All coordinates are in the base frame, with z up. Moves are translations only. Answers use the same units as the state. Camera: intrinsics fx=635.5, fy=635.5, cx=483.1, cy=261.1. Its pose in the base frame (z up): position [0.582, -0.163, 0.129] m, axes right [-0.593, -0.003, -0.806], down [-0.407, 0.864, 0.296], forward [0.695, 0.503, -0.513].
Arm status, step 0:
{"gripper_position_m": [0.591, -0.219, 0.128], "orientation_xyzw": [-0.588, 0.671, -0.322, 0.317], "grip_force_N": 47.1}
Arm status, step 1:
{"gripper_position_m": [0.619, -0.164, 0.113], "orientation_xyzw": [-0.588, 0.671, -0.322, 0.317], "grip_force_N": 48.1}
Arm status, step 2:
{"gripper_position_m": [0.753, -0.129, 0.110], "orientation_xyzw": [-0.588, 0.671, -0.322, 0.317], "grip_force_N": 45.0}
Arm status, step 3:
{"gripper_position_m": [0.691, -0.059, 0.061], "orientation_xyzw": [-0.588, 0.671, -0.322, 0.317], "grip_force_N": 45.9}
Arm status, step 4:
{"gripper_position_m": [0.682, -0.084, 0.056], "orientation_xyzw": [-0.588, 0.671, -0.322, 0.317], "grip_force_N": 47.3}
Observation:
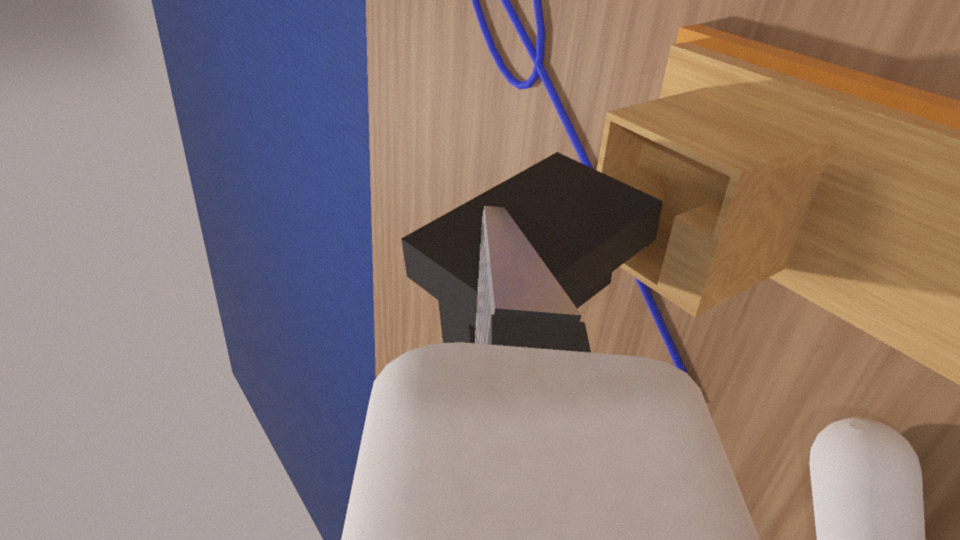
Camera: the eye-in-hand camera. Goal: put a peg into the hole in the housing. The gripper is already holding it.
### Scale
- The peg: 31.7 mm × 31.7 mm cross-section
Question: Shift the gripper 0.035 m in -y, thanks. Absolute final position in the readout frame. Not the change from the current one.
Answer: [0.682, -0.119, 0.056]

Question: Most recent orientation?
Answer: [-0.588, 0.671, -0.322, 0.317]

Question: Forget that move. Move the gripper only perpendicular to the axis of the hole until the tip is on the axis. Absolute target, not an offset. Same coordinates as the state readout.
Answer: [0.675, -0.088, 0.056]
